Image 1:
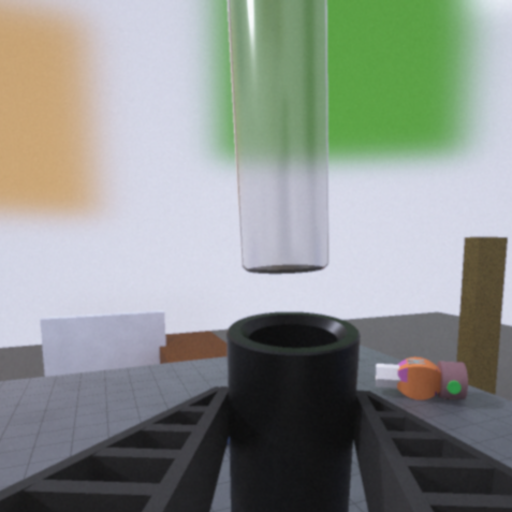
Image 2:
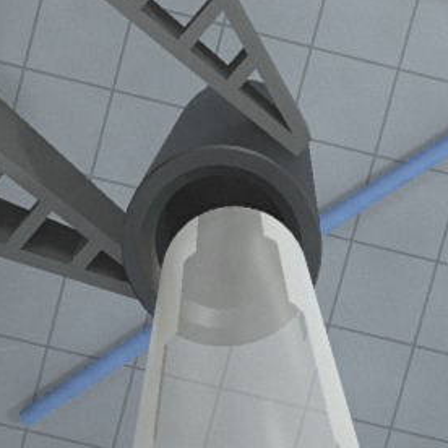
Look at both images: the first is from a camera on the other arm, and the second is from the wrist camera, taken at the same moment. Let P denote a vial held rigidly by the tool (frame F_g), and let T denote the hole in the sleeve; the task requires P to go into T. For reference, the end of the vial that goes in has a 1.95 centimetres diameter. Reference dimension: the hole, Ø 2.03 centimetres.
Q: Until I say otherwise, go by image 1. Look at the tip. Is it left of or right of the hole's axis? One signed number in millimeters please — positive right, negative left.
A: -2

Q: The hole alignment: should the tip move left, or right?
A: right

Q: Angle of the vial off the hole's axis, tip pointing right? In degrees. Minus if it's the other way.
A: 3

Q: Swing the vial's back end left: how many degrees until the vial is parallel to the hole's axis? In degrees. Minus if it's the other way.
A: -3

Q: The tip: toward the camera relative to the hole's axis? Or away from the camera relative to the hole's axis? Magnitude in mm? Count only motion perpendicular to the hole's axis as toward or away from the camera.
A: away, 2 mm

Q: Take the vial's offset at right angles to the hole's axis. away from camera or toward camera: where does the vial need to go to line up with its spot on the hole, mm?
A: toward camera, 2 mm

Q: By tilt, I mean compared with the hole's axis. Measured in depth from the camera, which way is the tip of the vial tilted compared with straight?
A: Toward the camera

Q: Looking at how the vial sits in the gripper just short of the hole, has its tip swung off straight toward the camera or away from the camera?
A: Its tip has swung 3° toward the camera.
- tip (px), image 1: (285, 268)
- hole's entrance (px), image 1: (293, 329)
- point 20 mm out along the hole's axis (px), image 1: (295, 240)
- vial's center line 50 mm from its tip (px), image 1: (277, 16)
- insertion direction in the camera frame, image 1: [-0.01, 0.96, 0.27]
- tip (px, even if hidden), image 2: (234, 277)
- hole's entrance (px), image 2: (220, 246)
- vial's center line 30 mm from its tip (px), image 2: (240, 384)
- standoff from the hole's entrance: 13 mm
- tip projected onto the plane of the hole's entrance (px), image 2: (239, 244)
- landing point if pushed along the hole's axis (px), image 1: (284, 326)
